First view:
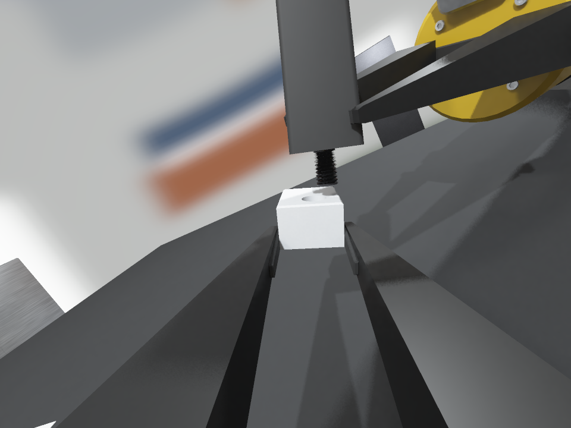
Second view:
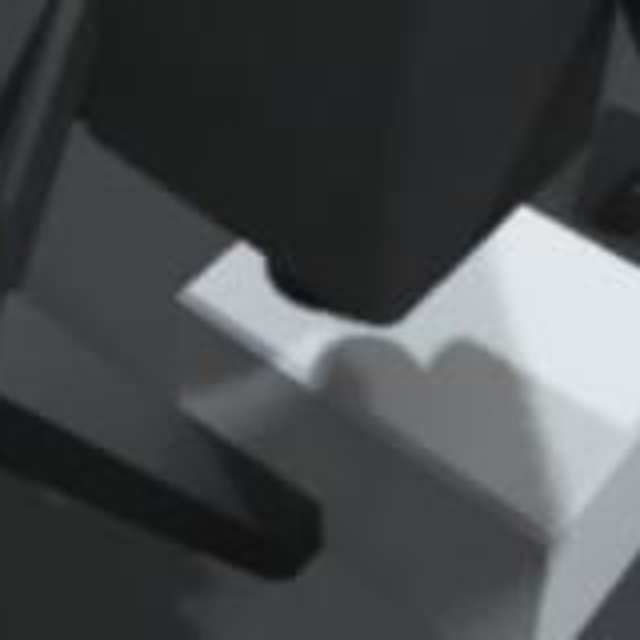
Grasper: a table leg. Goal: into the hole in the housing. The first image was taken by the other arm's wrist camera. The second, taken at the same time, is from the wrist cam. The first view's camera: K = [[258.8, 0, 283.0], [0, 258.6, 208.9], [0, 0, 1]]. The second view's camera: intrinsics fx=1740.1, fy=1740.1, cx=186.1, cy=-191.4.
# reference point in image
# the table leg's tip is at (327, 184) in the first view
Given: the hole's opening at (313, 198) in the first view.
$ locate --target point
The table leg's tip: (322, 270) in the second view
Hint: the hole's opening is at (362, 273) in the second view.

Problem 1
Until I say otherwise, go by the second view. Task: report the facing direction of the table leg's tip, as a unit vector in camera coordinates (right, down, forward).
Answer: [-0.06, 0.85, 0.53]
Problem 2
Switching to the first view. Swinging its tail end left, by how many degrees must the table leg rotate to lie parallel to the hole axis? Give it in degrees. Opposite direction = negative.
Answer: -3
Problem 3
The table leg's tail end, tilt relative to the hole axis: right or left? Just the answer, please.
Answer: left
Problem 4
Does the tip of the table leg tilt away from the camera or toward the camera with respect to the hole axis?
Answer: toward
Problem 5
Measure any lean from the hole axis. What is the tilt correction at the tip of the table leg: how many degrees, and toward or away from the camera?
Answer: 3° away from the camera
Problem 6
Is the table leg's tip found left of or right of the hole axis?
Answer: right
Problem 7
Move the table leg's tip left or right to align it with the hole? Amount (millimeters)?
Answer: left, 5.1 mm
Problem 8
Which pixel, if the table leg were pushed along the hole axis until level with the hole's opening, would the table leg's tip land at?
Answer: (327, 197)
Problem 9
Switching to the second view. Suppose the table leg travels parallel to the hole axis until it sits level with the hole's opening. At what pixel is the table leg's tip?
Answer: (320, 320)
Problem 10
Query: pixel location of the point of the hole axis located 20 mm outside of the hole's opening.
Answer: (373, 46)
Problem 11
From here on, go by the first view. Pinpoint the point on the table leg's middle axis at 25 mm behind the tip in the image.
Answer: (320, 111)
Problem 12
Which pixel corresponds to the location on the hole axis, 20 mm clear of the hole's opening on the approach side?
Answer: (310, 142)
